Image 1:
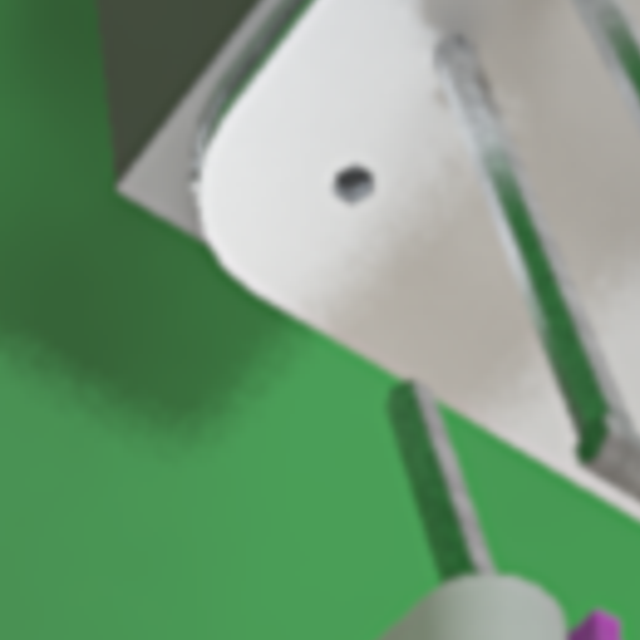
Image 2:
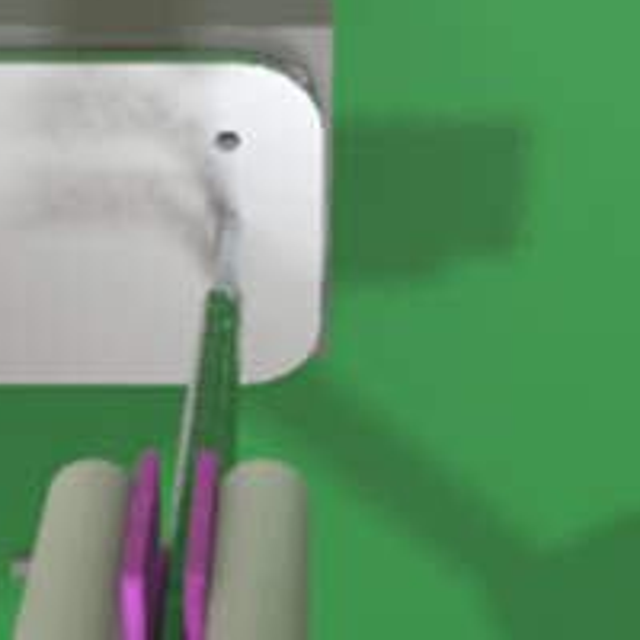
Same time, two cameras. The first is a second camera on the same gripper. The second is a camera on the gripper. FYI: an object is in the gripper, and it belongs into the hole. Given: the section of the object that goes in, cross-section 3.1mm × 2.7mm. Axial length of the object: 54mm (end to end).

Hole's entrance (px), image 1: (353, 184)
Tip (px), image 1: (408, 398)
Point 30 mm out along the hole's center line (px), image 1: (421, 422)
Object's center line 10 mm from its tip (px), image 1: (441, 497)
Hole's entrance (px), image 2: (227, 141)
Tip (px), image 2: (216, 299)
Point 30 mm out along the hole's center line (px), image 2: (215, 326)
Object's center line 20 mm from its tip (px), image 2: (196, 452)
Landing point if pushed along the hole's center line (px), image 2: (227, 137)
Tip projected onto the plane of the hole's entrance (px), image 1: (349, 190)
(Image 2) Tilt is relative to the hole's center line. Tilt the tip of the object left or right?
Left
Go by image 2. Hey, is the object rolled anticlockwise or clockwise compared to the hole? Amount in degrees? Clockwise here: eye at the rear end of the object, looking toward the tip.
Hard to tell from this view: probably between 19° clockwise and 9° anticlockwise. A closer look or another angle would help.
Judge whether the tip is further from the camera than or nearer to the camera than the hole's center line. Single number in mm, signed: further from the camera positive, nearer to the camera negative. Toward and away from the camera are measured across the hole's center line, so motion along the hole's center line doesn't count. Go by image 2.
-1
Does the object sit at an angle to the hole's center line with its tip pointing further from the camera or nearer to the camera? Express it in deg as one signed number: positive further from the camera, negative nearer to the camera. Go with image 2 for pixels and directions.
0
